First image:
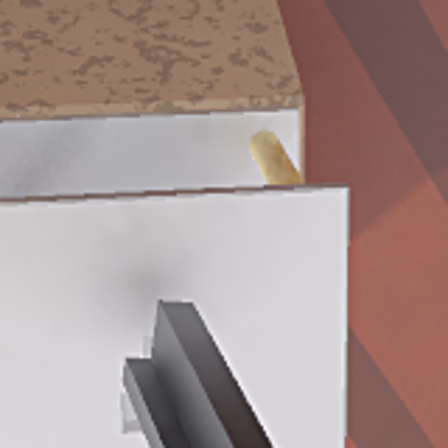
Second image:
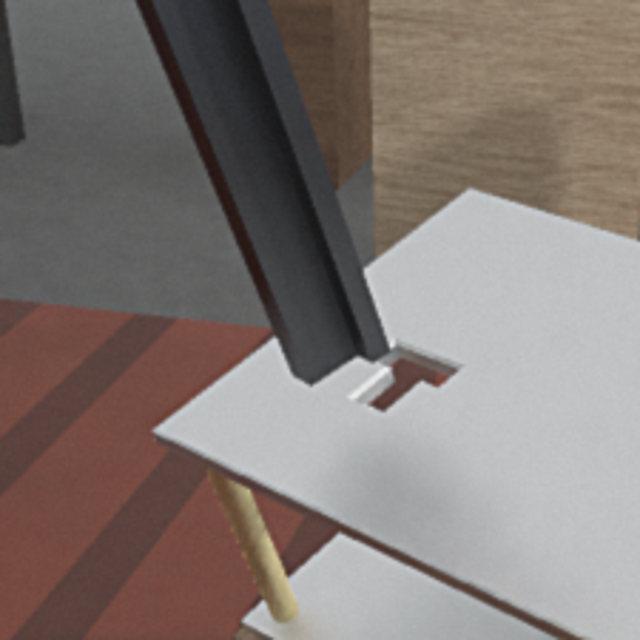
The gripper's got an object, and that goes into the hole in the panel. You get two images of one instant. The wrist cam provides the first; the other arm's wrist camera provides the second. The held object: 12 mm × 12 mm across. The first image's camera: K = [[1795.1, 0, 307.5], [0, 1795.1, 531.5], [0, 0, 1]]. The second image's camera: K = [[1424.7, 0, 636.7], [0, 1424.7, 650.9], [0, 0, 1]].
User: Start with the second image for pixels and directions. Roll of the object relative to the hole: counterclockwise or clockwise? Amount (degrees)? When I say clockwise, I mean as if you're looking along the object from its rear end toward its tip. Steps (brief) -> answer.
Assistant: Across its tip, its midline runs from (301, 381) to (367, 338)
Matched to the hole, that would run from (305, 383) to (363, 337)
So it's rolled about 9° clockwise
Answer: clockwise, 9 degrees
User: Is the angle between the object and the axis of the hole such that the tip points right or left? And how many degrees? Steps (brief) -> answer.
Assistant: Tip at (334, 359)
50 mm back along its center line: (198, 10)
If it were straight, that would be at (220, 13)
The difference has a component of 20.4 px left
At about 8.61 px/mm, that's 20.4 / 8.61 = 2.4 mm
Its rear end leans asin(2.4 / 50) = 3° that way, so its tip points right
Answer: right, 3 degrees
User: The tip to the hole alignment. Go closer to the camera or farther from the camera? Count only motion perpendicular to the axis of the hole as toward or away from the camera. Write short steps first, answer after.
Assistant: The second image: tip at (334, 359), hole at (398, 378)
The first image: tip at (170, 342), hole at (170, 383)
Let g be the gap along the axis, d the offset away from the second image's camera, and s the offset to the right in the second image
s ≈ -8.1 mm
In the second image it looks 4.7 mm out along the axis: 0.81 g + 0.58 d + 0.01 s = 4.7
In the first image it looks 1.4 mm across the axis (right is positive): 0.66 d - 0.75 s = 1.4
Solving: g = 11.0 mm, d = -7.1 mm
Answer: farther
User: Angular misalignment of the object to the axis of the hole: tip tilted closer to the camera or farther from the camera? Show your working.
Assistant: If it were straight, the object would be seen about 56° from end-on
It's seen about 59° from end-on
Its rear end leans 59 - 56 = 3° farther from the camera, so its tip points closer to the camera
Answer: closer
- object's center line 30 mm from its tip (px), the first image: (213, 429)
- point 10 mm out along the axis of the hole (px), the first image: (178, 411)
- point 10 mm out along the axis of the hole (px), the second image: (382, 323)
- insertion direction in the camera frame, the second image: [0.11, 0.66, 0.74]
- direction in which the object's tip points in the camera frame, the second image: [0.17, 0.68, 0.71]
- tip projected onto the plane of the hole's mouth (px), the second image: (354, 419)
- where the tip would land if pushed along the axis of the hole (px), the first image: (162, 314)
